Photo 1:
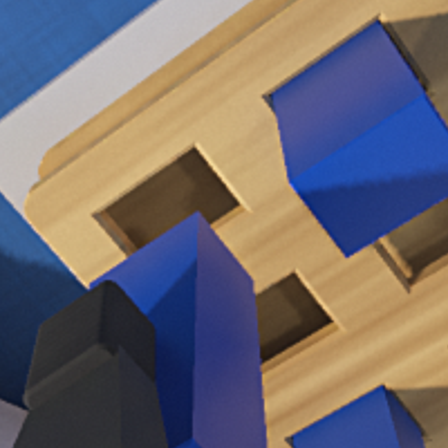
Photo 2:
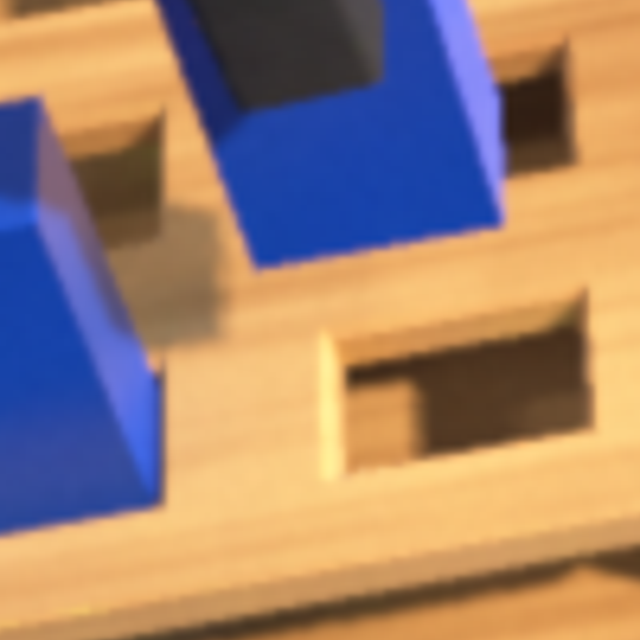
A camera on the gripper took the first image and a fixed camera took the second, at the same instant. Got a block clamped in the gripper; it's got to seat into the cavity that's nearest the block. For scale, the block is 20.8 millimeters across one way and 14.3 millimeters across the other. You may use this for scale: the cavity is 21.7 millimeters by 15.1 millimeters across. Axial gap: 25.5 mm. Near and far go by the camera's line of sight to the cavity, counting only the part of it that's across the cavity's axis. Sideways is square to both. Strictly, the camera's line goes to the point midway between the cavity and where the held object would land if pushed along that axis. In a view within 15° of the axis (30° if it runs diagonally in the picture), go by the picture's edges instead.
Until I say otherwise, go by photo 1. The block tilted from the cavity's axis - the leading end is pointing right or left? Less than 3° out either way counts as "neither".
neither

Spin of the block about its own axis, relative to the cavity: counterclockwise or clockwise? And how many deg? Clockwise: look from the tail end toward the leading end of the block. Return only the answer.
0°

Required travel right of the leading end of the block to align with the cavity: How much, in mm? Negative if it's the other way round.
-0.8

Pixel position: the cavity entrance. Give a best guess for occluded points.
[171, 213]

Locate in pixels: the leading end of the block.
[171, 280]

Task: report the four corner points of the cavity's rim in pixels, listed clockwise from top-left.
[97, 215], [195, 147], [246, 212], [149, 275]

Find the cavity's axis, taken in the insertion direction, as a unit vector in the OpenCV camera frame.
[0.05, -0.43, 0.90]

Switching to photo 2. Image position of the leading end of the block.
[378, 187]

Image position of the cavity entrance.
[456, 378]

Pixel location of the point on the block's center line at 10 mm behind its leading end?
[351, 108]

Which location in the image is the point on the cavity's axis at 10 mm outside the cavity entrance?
[431, 304]

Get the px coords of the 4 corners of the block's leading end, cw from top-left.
[253, 146], [499, 103], [505, 230], [255, 274]

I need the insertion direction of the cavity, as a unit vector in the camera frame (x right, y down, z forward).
[0.10, 0.69, 0.71]

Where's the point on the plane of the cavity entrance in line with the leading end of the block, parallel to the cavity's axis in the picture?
[444, 380]

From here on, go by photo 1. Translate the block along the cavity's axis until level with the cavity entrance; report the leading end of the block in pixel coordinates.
[176, 210]

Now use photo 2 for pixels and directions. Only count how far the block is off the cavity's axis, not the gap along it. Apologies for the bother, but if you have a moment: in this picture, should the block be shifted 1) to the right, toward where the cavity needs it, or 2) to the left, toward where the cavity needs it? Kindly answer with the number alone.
1
